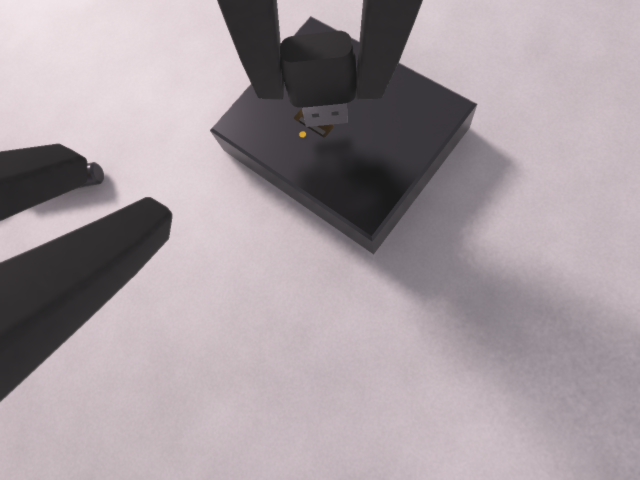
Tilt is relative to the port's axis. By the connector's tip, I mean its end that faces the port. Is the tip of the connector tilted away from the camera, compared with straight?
Yes
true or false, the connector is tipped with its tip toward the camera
false
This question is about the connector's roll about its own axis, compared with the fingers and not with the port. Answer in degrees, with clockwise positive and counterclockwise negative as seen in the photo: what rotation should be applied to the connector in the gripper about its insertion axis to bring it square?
+3°
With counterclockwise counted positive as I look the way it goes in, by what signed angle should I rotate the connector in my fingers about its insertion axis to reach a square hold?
-3°
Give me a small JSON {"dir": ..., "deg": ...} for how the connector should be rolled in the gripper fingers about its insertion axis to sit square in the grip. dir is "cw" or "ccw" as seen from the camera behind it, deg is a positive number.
{"dir": "cw", "deg": 3}
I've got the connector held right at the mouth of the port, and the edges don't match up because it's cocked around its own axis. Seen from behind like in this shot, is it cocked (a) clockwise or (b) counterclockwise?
b
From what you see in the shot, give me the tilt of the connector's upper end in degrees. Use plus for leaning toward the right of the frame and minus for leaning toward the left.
2°
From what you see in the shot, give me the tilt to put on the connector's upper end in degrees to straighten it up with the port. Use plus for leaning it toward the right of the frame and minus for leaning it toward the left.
-2°
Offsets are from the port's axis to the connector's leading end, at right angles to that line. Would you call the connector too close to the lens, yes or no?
Yes
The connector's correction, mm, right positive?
-4 mm
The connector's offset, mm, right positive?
4 mm
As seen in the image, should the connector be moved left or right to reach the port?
Left
